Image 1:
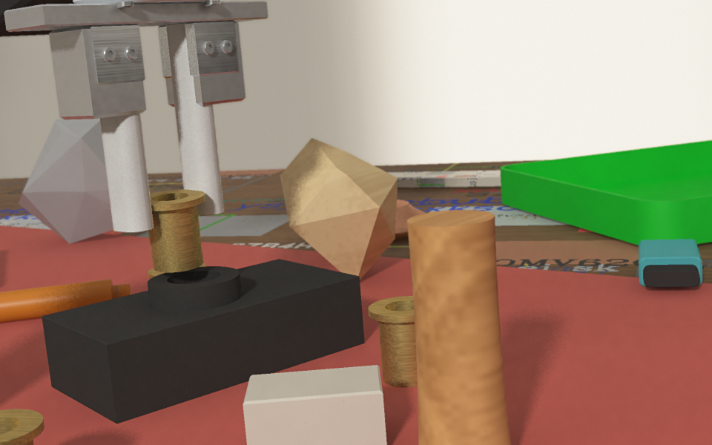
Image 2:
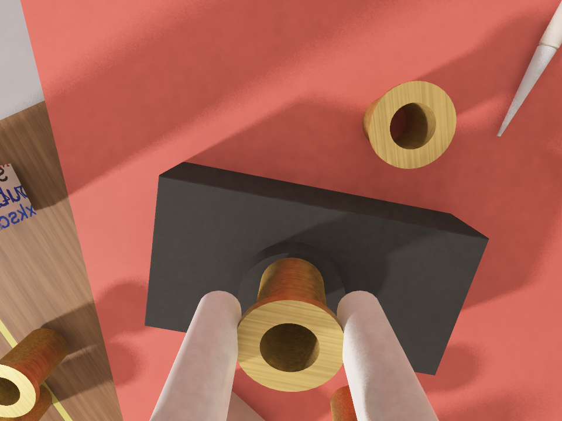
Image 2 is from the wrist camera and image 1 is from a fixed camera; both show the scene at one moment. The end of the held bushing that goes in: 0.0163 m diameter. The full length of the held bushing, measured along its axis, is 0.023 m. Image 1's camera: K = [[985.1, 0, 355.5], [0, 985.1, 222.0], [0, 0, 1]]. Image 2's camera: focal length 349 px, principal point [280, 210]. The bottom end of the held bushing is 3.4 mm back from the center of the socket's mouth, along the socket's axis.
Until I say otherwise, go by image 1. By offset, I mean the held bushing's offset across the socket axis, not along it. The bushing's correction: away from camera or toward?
Toward the camera.
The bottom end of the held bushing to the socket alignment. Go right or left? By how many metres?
Right, 0.0045 m
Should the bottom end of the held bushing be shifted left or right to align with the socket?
Right
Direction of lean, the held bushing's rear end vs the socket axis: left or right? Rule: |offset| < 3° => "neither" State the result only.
neither
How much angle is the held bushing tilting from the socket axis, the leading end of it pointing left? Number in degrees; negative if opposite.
0
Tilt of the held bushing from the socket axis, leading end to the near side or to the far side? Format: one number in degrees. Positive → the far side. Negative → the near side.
3
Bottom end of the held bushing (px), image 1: [178, 265]
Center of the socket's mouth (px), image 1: [193, 277]
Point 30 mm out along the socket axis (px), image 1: [183, 185]
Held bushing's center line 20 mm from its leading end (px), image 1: [171, 205]
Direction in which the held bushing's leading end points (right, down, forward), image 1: [0.07, 0.97, 0.24]
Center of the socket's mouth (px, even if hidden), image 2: [291, 302]
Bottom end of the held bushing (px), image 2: [292, 286]
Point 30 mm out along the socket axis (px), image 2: [294, 388]
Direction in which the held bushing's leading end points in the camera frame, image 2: [0.05, -0.33, 0.94]
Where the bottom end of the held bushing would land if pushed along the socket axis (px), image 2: [291, 279]
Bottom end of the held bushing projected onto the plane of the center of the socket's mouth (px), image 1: [179, 275]
